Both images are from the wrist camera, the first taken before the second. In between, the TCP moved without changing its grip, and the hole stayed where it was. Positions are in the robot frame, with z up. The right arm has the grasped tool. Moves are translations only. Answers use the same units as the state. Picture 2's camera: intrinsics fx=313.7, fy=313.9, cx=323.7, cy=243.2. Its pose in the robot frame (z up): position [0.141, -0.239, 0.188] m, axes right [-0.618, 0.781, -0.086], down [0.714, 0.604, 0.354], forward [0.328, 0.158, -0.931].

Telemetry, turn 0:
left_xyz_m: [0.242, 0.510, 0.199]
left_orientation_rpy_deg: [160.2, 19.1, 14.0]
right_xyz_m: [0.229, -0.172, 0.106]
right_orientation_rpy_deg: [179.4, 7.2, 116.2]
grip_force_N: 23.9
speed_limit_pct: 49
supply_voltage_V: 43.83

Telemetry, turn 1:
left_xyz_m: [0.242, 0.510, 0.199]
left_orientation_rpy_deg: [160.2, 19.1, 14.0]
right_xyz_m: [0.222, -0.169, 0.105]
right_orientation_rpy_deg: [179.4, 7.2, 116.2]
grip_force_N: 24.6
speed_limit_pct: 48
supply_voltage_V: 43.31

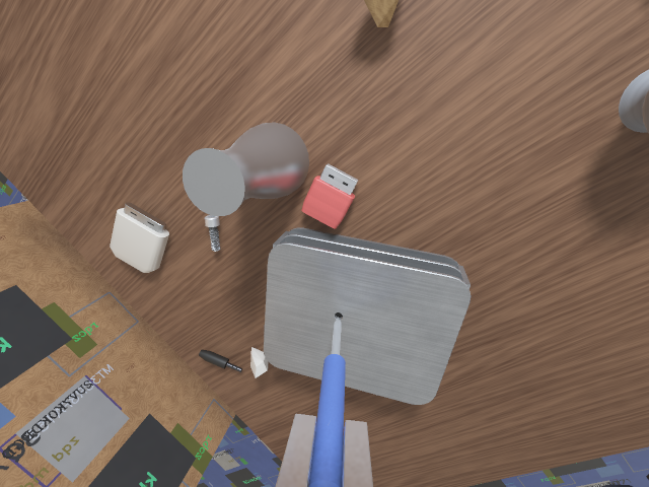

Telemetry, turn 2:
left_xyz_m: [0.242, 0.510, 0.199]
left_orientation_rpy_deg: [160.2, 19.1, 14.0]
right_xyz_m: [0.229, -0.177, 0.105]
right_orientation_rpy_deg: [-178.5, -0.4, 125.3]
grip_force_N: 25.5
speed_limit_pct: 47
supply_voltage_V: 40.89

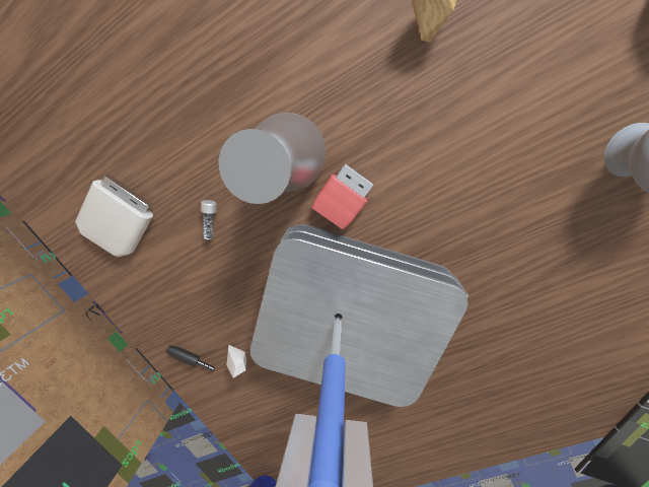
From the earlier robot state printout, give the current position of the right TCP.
[0.229, -0.177, 0.105]

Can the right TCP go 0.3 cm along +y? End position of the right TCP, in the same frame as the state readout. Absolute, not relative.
[0.229, -0.174, 0.105]

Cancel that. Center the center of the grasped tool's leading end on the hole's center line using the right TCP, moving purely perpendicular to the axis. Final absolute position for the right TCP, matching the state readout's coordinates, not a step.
[0.229, -0.177, 0.105]
